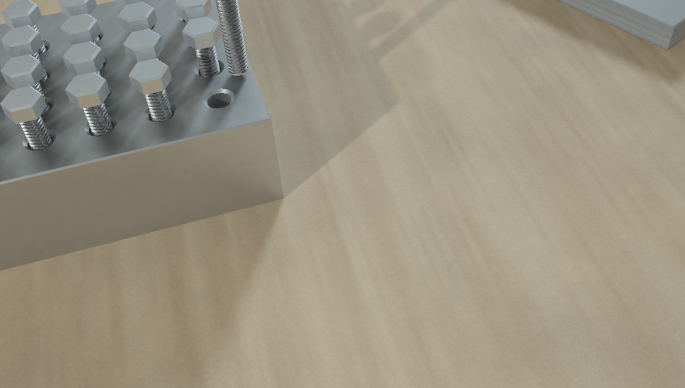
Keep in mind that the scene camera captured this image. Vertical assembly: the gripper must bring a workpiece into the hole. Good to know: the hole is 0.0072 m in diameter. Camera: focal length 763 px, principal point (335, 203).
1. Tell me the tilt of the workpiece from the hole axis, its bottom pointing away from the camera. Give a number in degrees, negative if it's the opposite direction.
-2
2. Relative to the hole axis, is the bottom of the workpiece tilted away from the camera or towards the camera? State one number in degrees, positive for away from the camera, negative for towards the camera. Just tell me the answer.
-2
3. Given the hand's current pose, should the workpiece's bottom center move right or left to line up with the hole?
left
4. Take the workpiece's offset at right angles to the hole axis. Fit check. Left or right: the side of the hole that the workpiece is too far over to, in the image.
Right
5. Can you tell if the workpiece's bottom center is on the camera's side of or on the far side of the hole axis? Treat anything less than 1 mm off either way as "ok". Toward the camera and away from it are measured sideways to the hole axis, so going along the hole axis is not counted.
far side
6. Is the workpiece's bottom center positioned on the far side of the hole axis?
yes
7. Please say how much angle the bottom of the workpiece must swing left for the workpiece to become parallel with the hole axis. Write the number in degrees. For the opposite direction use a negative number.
-1
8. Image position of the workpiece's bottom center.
(238, 70)
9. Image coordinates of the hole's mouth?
(218, 98)
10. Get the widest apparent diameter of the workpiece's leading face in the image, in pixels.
20
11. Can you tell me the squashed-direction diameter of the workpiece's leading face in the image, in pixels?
11
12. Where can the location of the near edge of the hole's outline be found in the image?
(220, 106)
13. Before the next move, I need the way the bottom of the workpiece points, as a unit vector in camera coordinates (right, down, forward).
[0.05, 0.71, 0.70]
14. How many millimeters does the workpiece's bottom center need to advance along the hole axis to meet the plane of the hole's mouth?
1.3 mm
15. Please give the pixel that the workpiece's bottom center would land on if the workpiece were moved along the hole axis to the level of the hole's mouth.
(239, 73)
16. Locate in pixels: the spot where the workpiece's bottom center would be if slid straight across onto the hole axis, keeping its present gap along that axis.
(218, 94)
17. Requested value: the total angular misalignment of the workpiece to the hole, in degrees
2
